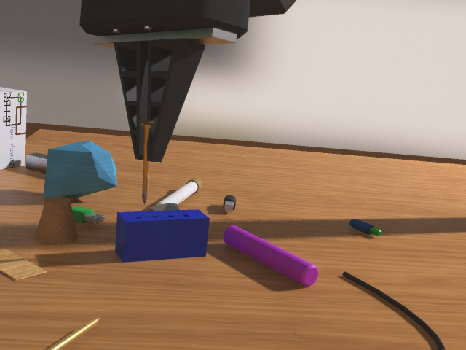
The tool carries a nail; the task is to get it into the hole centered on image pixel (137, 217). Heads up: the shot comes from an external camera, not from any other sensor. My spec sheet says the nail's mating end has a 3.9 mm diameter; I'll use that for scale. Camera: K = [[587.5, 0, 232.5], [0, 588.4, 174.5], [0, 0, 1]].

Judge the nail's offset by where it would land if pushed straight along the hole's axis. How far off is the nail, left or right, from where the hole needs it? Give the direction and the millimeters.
4 mm right
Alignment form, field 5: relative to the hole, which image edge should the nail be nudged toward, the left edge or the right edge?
Left edge
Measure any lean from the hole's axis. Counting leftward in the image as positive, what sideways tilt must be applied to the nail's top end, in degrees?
-2°
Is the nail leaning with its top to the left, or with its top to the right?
Top to the left
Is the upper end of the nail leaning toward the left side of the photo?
Yes
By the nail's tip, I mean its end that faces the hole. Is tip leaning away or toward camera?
away
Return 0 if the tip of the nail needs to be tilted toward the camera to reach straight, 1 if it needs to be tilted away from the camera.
0
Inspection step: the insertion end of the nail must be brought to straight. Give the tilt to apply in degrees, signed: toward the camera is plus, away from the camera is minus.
19°
